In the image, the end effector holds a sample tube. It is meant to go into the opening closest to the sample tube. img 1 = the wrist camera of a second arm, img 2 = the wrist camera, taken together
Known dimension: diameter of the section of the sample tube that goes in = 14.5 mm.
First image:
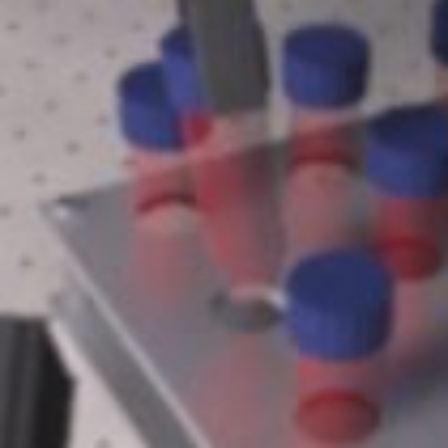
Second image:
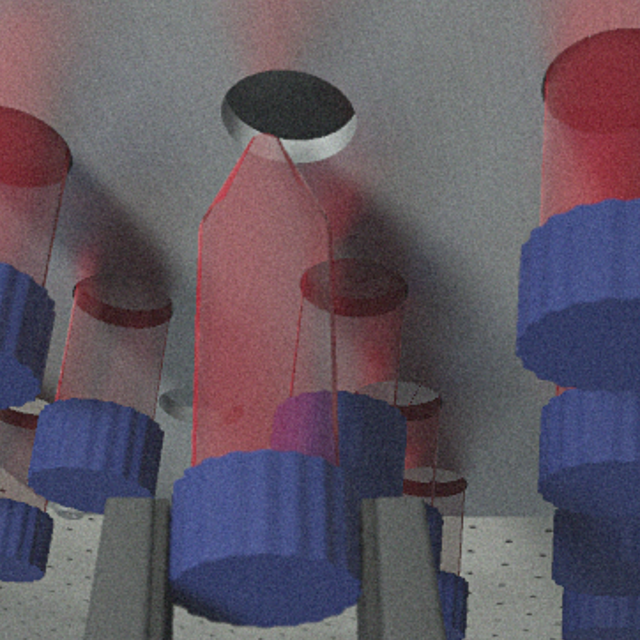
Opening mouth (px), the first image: [248, 308]
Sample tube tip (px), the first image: [257, 304]
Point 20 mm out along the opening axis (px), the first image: [246, 223]
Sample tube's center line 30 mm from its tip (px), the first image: [233, 165]
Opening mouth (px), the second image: [288, 119]
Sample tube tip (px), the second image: [265, 145]
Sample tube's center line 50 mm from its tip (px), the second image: [265, 546]
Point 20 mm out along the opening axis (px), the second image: [268, 273]
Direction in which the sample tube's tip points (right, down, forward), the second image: [0.00, -0.91, 0.41]
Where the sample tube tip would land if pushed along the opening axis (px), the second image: [267, 125]
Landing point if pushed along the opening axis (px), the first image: [258, 315]
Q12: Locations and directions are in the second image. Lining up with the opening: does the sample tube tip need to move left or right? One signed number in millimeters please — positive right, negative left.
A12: 2.2
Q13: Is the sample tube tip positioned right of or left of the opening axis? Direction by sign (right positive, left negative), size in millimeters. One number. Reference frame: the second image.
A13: -2.2
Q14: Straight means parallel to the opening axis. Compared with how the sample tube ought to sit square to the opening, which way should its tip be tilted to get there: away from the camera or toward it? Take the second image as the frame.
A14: Toward it
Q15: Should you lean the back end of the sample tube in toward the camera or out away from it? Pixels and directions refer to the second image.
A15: away
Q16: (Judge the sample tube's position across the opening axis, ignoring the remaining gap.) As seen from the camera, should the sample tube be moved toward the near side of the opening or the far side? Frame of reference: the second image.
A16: near
